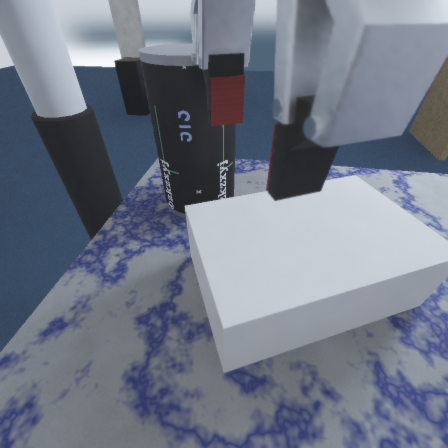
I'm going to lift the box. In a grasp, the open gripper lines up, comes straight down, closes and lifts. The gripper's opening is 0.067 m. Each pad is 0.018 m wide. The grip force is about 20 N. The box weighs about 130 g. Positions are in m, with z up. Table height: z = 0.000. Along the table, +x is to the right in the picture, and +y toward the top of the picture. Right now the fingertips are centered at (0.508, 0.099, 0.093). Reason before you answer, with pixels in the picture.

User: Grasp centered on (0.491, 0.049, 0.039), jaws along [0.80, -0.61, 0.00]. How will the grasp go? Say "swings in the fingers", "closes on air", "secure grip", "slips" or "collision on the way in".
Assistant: Open fingertips: (164, 274) and (282, 359)
Their height above the table: 0.039 m
Way in: clear.
The fingers overlap it by 0.008 m from their tips.
They meet a corner or a slope.
That's too steep for friction to hold.
Answer: slips
